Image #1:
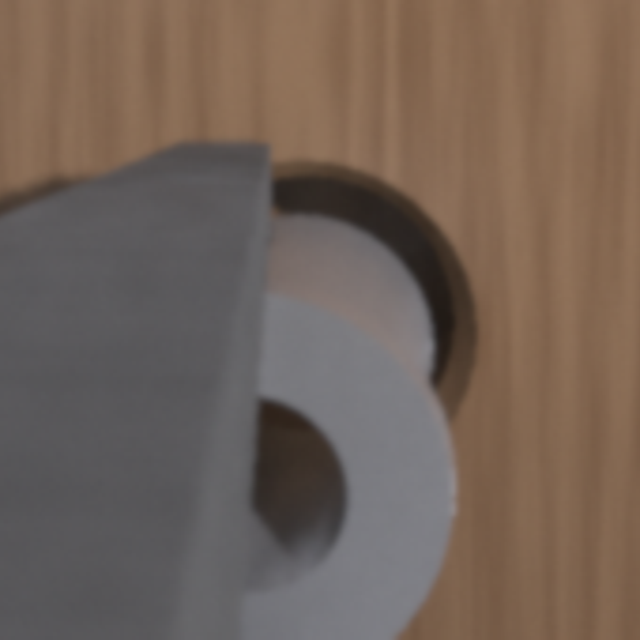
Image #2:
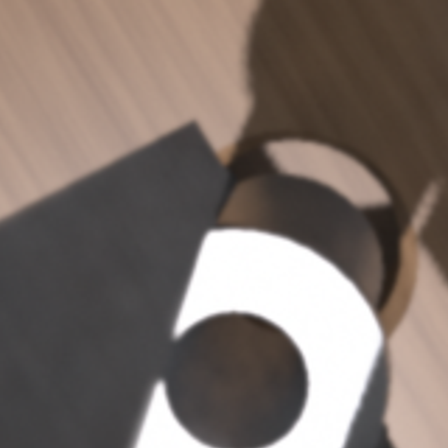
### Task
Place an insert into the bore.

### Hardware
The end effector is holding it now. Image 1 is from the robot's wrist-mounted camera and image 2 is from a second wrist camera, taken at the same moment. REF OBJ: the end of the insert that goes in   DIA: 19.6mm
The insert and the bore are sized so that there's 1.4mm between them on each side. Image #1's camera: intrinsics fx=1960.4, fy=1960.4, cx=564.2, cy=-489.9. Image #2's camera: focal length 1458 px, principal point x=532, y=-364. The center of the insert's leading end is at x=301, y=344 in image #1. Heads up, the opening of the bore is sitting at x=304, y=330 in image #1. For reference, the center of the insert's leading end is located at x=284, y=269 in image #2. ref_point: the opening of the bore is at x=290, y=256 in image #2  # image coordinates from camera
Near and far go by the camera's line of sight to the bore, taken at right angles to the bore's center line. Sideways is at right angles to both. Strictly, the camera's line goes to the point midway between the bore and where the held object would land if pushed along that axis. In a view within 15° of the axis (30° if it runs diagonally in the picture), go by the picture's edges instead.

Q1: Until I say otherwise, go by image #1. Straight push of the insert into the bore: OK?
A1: Yes. It's lined up and straight, so push it straight in.
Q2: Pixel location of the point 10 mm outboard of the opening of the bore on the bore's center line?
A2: x=280, y=396
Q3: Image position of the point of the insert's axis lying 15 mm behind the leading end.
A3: x=262, y=450
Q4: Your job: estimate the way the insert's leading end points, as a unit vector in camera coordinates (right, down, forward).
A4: [0.04, -0.05, 1.00]
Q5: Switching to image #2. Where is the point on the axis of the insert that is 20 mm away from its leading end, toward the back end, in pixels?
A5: x=237, y=380
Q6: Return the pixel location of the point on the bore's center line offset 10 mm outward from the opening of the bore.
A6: x=268, y=306
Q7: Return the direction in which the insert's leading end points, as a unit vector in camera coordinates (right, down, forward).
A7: [0.04, -0.05, 1.00]
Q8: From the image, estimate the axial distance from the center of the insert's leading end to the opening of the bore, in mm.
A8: 2 mm
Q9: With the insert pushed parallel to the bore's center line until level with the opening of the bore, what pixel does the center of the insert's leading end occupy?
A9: x=289, y=258
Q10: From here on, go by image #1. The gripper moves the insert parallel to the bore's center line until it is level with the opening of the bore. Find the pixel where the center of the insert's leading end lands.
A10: x=306, y=329
